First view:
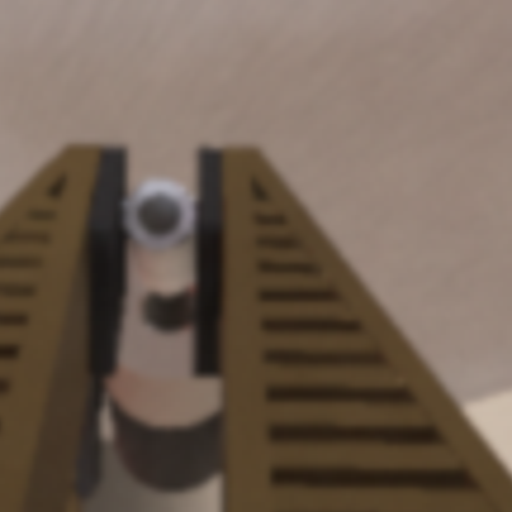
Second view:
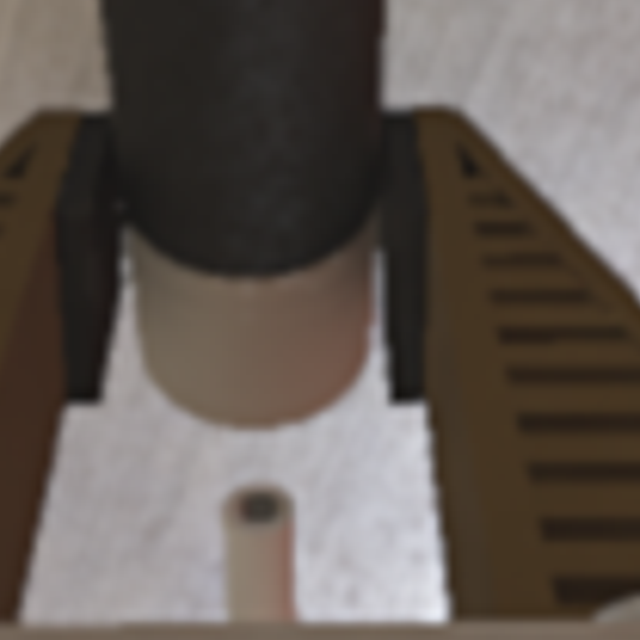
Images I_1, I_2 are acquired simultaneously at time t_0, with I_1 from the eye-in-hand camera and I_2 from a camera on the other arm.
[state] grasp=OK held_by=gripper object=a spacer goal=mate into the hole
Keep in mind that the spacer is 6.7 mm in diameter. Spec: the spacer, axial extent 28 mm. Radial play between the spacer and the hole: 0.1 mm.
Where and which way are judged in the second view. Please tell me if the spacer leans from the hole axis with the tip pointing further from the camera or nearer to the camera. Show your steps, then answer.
Tip at [259, 507]
10 mm back along its center line: [260, 587]
If it were straight, that would be at [261, 564]
The difference has a component of 24.7 px nearer to the camera
At about 9.53 px/mm, that's 24.7 / 9.53 = 2.6 mm
Its back end leans asin(2.6 / 10) = 15° that way, so its tip points further from the camera
Final answer: further
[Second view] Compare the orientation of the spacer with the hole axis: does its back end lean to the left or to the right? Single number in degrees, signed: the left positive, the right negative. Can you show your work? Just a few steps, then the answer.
Tip at [259, 507]
10 mm back along its center line: [260, 587]
If it were straight, that would be at [261, 564]
The difference has a component of 1.2 px to the left
At about 10.62 px/mm, that's 1.2 / 10.62 = 0.1 mm
Its back end leans asin(0.1 / 10) = 1° that way, so its tip points to the right
Final answer: 1
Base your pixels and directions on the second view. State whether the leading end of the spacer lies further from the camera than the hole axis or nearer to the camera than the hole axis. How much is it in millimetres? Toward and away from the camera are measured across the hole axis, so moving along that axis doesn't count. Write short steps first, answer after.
The second view: tip at [259, 507], hole at [255, 331]
The first view: tip at [167, 263], hole at [169, 305]
Let g be the gap along the axis, d the offset away from the second view's camera, and s the offset to the right in the second view
s ≈ -0.3 mm
In the second view it looks 15.8 mm out along the axis: 0.6 g - 0.8 d = 15.8
In the first view it looks 4.6 mm out along the axis: 0.38 g + 0.92 d + 0.1 s = 4.6
Solving: g = 21.3 mm, d = -3.8 mm
Final answer: nearer, 3.8 mm
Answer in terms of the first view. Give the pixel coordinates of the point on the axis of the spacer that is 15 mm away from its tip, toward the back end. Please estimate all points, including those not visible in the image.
[163, 239]
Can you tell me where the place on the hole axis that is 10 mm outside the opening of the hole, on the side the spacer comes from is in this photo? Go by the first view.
[168, 273]
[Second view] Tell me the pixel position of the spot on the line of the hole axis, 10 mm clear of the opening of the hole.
[258, 401]
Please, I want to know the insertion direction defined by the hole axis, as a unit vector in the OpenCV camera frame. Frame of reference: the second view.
[0.00, -0.69, -0.72]
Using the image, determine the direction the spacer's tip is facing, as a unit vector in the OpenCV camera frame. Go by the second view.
[-0.01, -0.85, -0.52]
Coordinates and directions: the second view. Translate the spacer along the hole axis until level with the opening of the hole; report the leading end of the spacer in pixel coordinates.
[253, 369]
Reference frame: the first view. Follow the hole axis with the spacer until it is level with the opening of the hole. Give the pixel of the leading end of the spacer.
[169, 333]
